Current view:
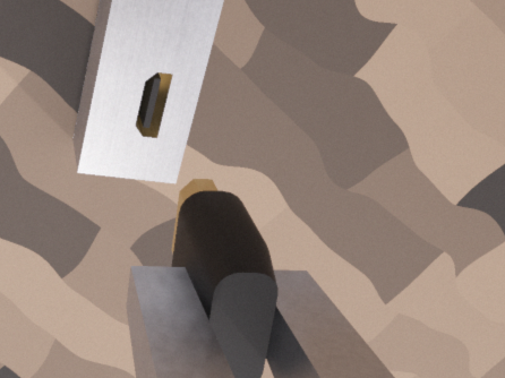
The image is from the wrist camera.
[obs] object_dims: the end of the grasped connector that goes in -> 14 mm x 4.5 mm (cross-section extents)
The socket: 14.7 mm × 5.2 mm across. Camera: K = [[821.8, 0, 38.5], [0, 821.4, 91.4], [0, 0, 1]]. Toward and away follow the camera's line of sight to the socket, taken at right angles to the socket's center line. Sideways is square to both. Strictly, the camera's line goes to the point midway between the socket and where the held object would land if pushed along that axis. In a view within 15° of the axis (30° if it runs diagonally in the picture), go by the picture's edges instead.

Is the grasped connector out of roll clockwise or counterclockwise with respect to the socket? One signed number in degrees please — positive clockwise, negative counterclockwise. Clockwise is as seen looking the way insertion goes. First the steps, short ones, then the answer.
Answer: Across its tip, its midline runs from [175, 220] to [205, 221]
Matched to the socket, that would run from [175, 218] to [205, 222]
So it's rolled about 5° counterclockwise
Answer: -5

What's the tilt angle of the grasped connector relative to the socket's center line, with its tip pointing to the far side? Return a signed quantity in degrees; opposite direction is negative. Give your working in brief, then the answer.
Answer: Tip at [190, 220]
20 mm back along its center line: [224, 301]
If it were straight, that would be at [222, 312]
The difference has a component of 9.8 px to the near side
At about 6.2 px/mm, that's 9.8 / 6.2 = 1.6 mm
Its rear end leans asin(1.6 / 20) = 5° that way, so its tip points to the far side
Answer: 5

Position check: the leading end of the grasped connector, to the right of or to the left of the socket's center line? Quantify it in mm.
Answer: Left, 0.4 mm

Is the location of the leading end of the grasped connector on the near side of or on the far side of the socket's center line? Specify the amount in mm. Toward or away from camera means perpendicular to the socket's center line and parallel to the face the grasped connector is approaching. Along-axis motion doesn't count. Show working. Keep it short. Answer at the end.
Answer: Tip at [190, 220], socket at [152, 105]
Gap along the axis ≈ 48.0 mm
Pushed straight in, it lands at [142, 82]
Its miss has a component of 25.3 px to the near side
Scale that way ≈ 4.42 px/mm
Offset = 25.3 / 4.42 = 5.7 mm
Answer: Near side, 5.7 mm
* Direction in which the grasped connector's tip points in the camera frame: [-0.04, -0.35, 0.93]
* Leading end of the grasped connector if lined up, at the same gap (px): [203, 249]
